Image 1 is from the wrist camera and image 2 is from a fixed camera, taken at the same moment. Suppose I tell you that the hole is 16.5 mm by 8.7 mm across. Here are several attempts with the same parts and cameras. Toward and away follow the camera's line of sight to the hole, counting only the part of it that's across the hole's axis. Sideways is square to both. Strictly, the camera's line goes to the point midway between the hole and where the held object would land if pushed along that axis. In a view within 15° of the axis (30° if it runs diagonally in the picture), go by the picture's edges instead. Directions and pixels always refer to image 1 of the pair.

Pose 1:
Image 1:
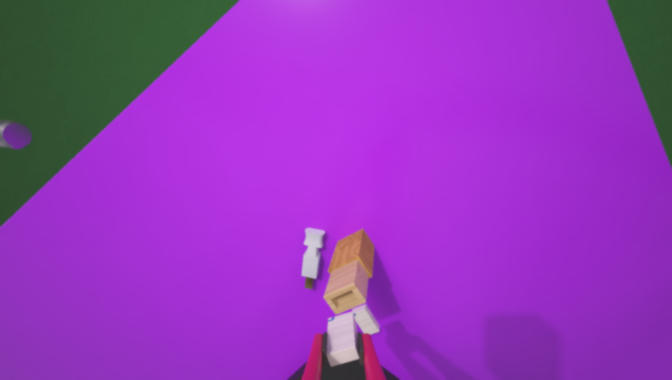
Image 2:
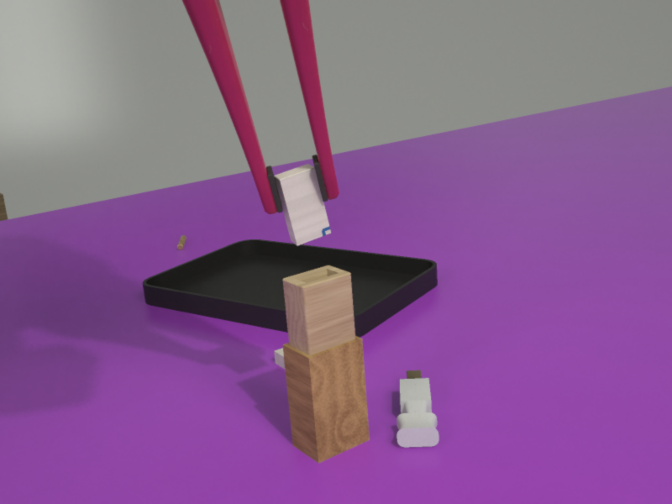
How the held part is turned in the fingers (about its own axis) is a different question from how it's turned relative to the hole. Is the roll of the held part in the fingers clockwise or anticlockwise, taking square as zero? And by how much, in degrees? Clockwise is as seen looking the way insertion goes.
Anticlockwise, 18°

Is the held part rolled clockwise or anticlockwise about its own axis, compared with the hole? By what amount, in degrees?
Clockwise, 14°

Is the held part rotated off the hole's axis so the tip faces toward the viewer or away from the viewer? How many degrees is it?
Away, 8°

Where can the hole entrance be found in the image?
[344, 299]

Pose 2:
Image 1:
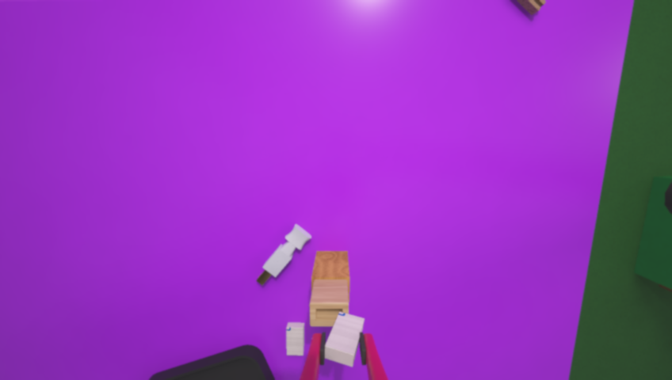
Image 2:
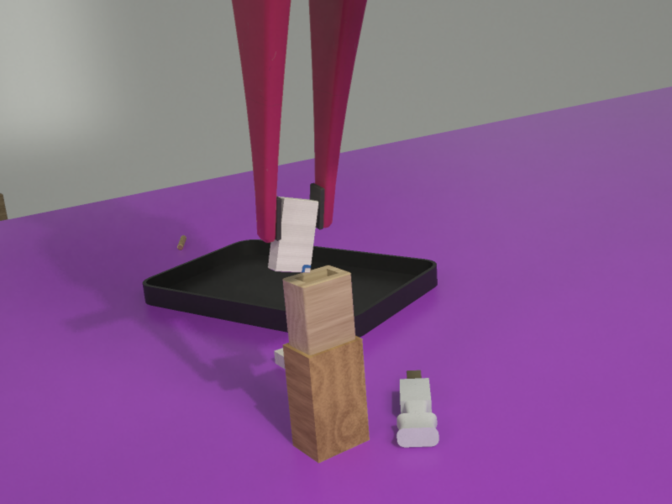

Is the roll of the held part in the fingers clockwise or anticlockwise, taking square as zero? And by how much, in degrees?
Clockwise, 7°

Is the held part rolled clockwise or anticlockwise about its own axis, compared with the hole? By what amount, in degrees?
Clockwise, 7°

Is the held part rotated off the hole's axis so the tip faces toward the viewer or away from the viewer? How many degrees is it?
Toward, 1°

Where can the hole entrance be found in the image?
[329, 315]

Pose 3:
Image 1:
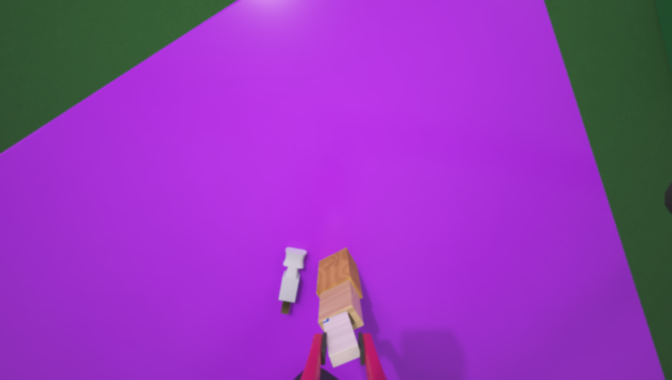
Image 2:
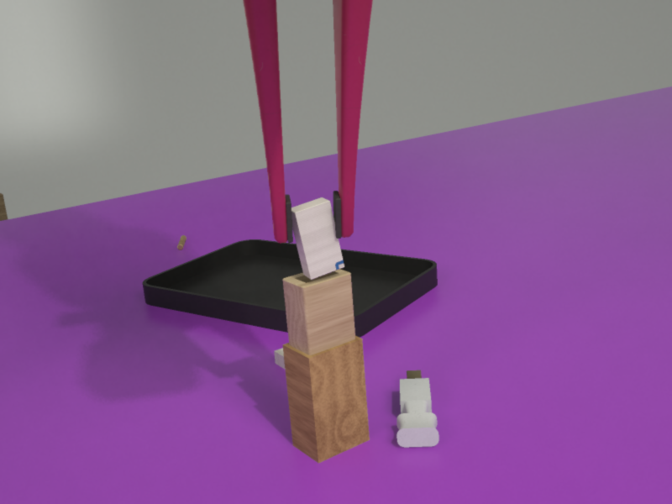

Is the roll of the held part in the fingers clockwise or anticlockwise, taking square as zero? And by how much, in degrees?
Anticlockwise, 18°

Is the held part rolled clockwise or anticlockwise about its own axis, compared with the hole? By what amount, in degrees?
Clockwise, 11°

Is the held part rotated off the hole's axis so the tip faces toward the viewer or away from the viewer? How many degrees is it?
Away, 3°

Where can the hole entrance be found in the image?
[340, 323]

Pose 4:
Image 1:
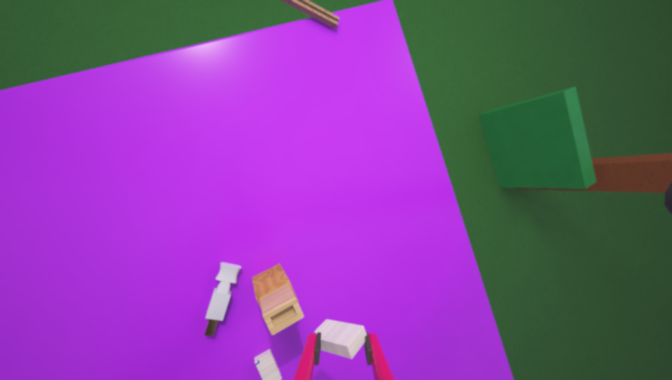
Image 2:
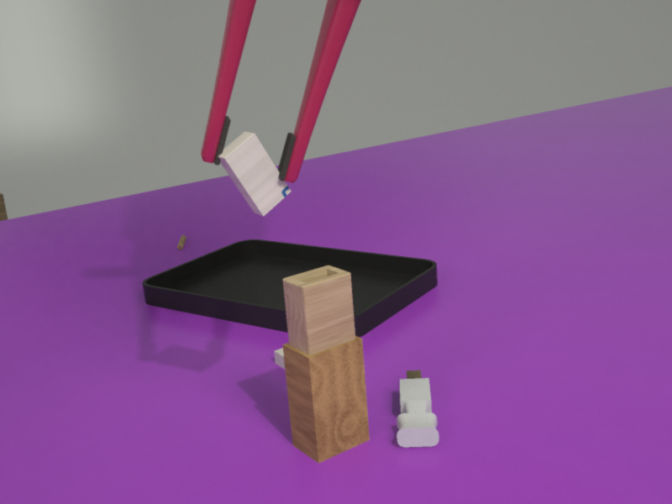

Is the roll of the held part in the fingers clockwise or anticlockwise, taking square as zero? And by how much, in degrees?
Anticlockwise, 30°

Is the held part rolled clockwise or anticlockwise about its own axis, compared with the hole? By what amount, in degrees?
Clockwise, 2°

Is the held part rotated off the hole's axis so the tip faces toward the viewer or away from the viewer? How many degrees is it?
Away, 1°

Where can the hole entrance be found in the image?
[284, 316]

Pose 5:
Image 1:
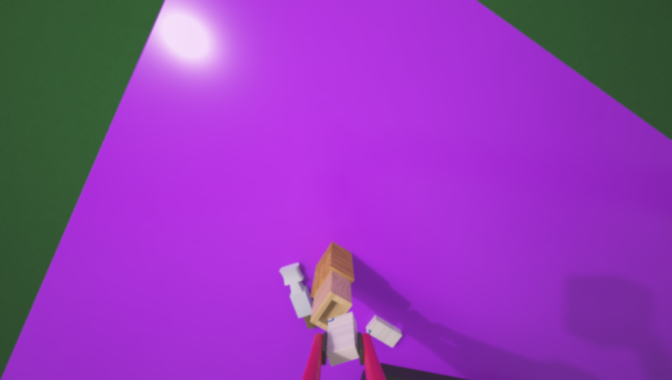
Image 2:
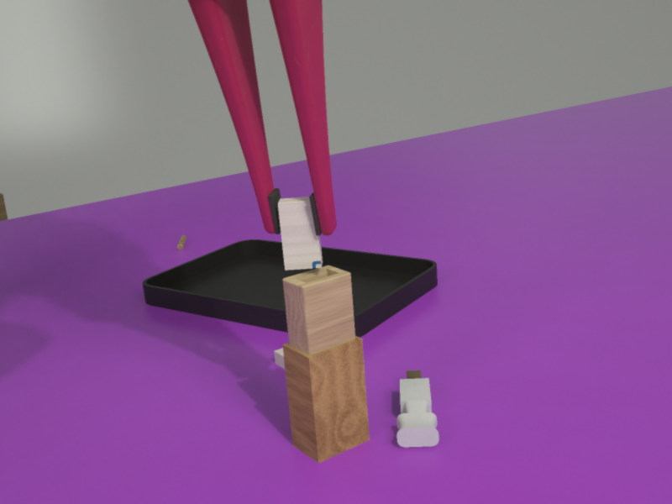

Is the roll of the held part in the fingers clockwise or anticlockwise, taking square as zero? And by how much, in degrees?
Anticlockwise, 20°

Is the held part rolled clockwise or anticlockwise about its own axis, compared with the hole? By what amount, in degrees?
Clockwise, 38°

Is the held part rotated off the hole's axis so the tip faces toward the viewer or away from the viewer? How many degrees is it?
Away, 1°

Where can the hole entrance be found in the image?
[331, 313]

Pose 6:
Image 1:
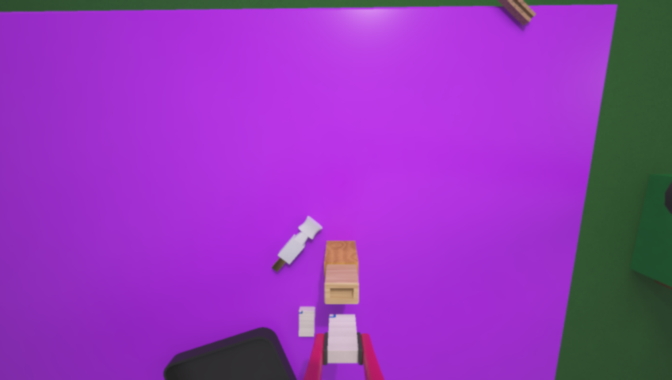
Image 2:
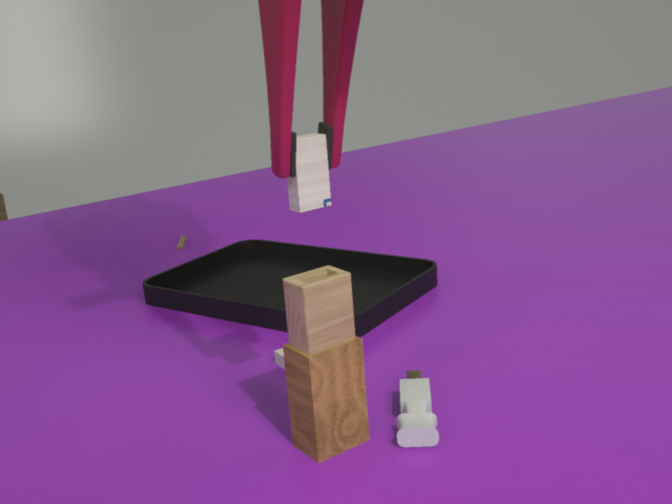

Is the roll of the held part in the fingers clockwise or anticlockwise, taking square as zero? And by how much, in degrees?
0°

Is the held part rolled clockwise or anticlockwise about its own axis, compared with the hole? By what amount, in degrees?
0°

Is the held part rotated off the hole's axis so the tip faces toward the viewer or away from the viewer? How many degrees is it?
0°

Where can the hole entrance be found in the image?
[341, 293]
